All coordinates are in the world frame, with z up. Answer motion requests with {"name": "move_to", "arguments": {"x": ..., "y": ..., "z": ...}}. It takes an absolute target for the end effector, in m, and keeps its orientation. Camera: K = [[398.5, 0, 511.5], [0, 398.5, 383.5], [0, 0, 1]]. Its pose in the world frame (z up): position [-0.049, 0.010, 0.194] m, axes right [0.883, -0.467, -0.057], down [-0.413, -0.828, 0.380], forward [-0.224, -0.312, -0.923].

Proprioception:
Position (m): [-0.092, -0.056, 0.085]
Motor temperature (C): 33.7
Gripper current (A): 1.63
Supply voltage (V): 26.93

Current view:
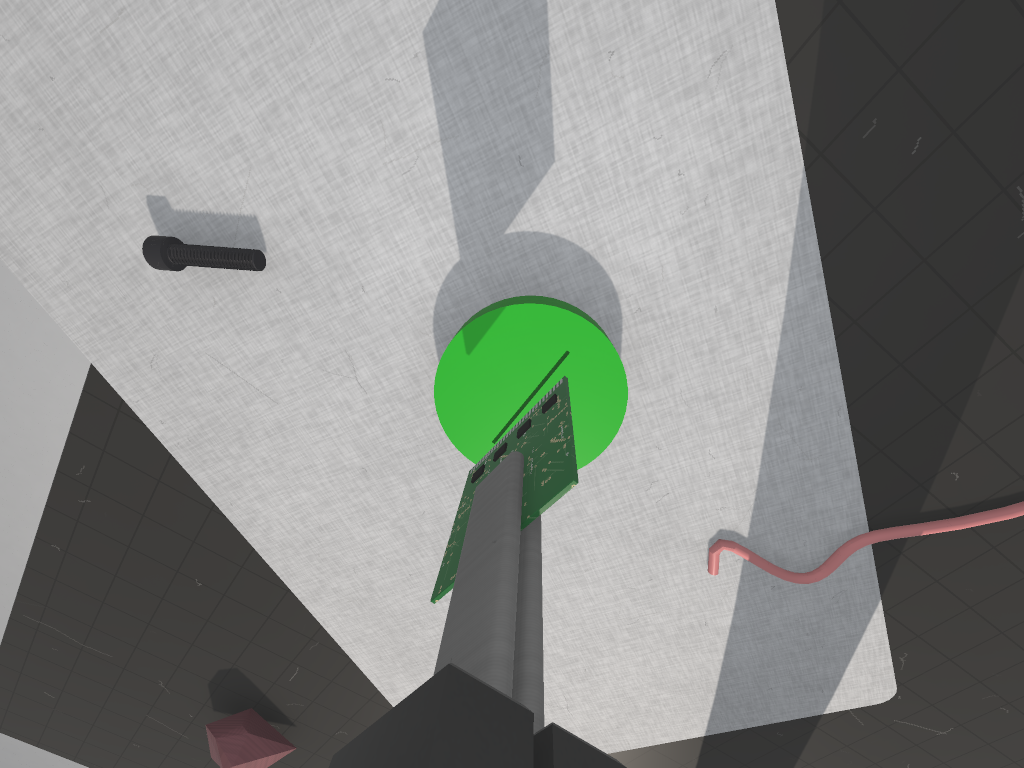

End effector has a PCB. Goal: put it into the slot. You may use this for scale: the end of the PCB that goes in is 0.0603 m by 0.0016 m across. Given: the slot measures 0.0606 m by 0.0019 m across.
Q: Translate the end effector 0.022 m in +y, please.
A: {"name": "move_to", "arguments": {"x": -0.092, "y": -0.034, "z": 0.085}}

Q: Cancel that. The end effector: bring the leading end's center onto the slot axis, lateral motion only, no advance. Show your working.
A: Now at [-0.092, -0.056, 0.085]
Move by [0.003, -0.004, 0.000]
x: -0.092 + 0.003 = -0.089
y: -0.056 - 0.004 = -0.060
z: 0.085 + 0.000 = 0.085
Answer: {"name": "move_to", "arguments": {"x": -0.089, "y": -0.060, "z": 0.085}}
